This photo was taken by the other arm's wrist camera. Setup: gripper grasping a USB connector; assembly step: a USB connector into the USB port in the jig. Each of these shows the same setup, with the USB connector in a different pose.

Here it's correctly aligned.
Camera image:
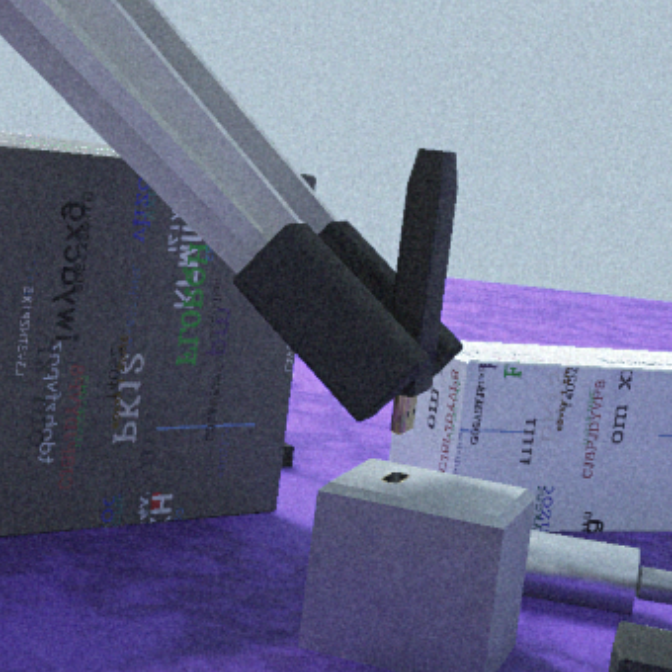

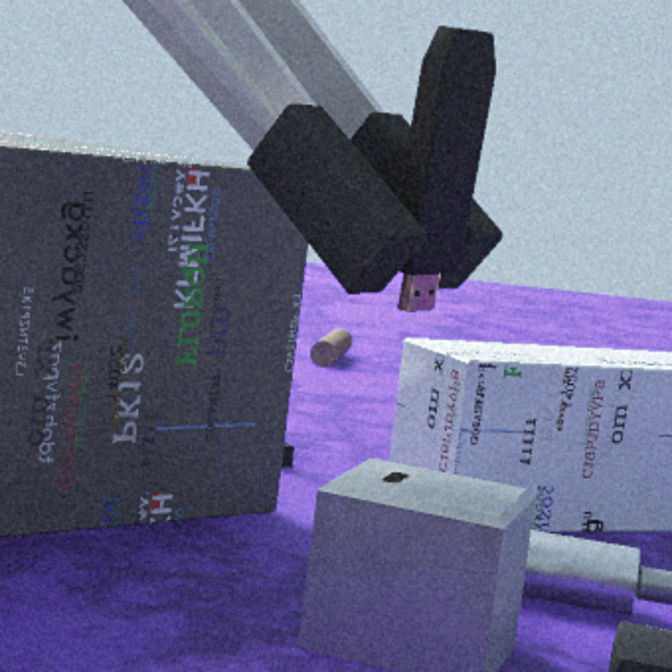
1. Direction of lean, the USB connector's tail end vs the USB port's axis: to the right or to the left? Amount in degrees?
2.8 degrees right

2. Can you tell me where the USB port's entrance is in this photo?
(395, 477)

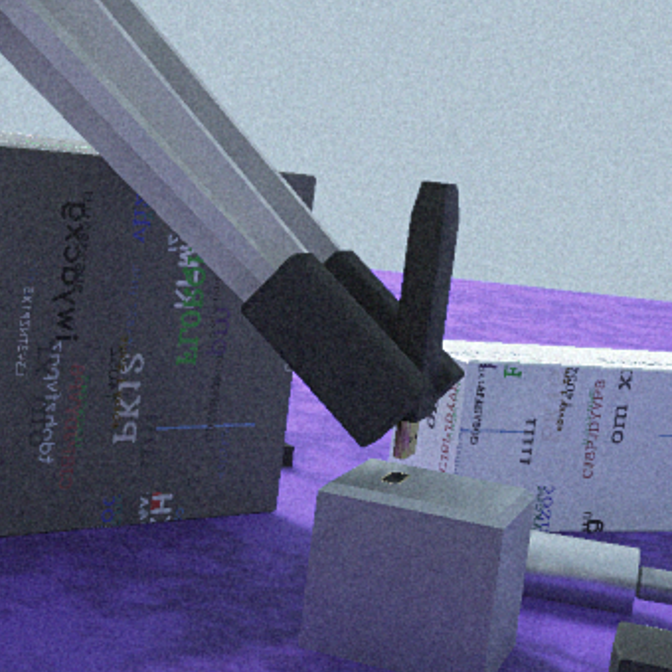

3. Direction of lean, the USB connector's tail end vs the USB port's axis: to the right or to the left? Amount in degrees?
0.2 degrees right

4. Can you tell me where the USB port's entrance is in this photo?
(395, 477)

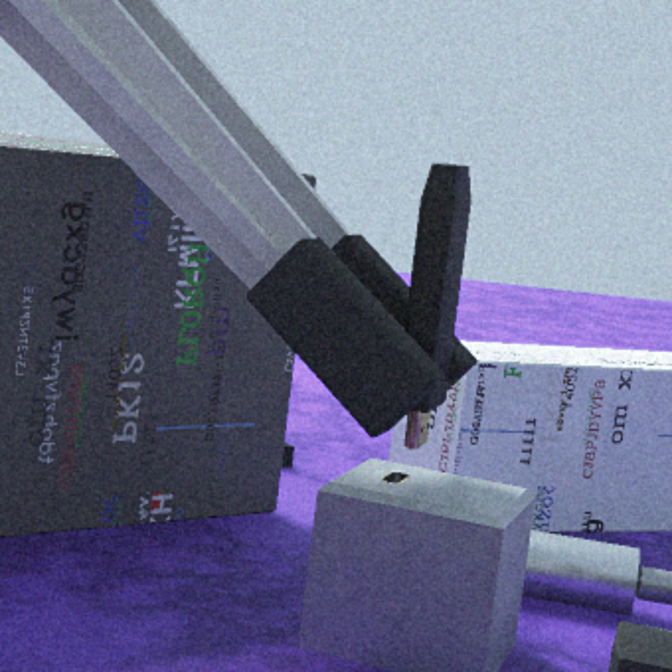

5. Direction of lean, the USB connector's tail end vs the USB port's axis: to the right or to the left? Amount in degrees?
0.2 degrees left

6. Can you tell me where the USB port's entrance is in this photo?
(395, 477)

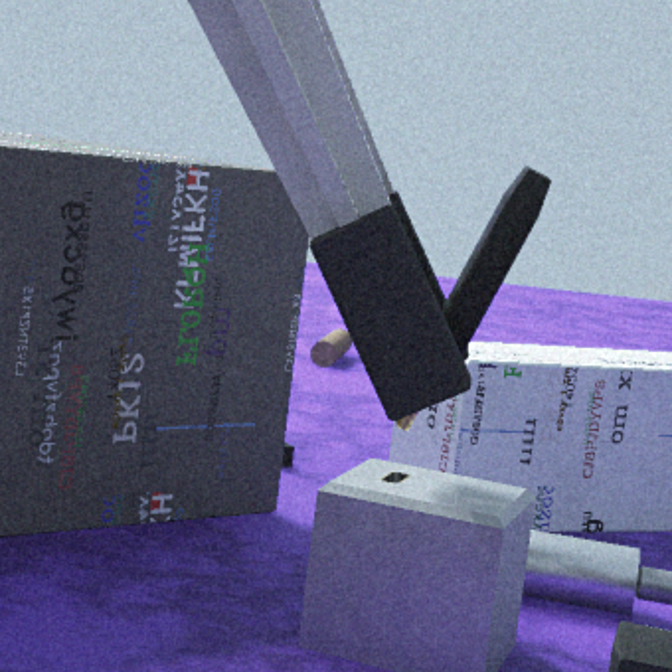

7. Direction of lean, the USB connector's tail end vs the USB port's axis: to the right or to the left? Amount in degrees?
20.5 degrees right

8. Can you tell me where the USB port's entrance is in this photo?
(395, 477)

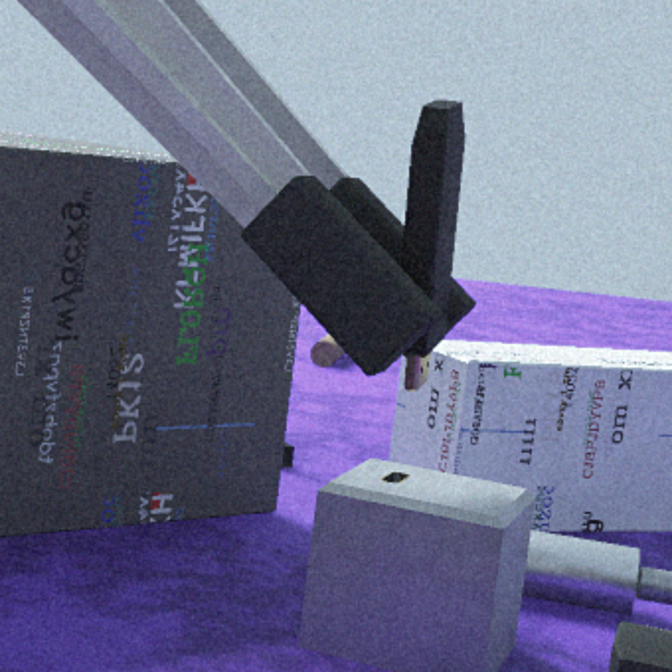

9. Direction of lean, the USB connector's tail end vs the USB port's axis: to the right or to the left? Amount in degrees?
1.8 degrees left

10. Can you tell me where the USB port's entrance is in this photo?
(395, 477)

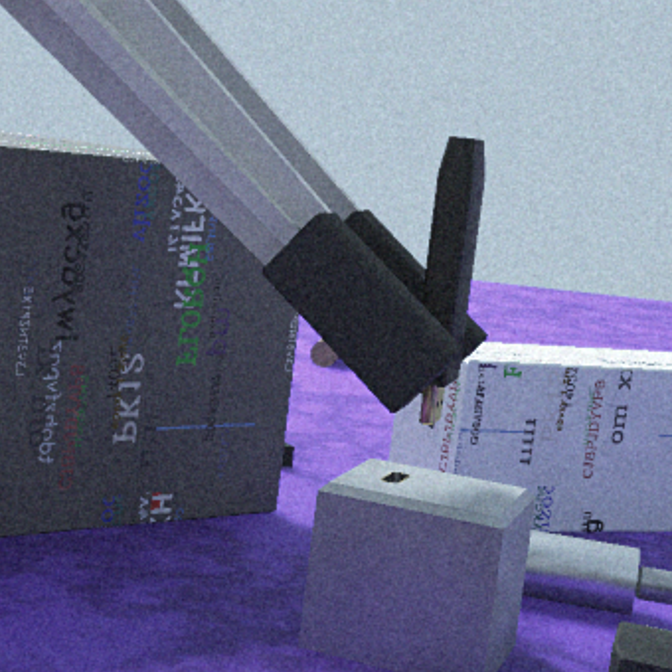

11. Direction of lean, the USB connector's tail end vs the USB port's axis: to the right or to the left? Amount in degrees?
0.0 degrees

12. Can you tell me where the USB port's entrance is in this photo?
(395, 477)

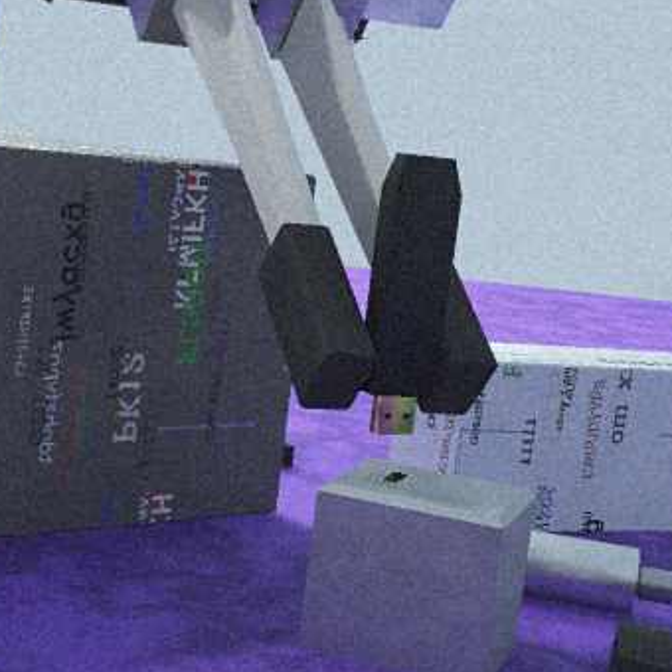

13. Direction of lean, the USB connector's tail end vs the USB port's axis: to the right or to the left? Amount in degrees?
0.0 degrees

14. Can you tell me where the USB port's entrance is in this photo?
(395, 477)
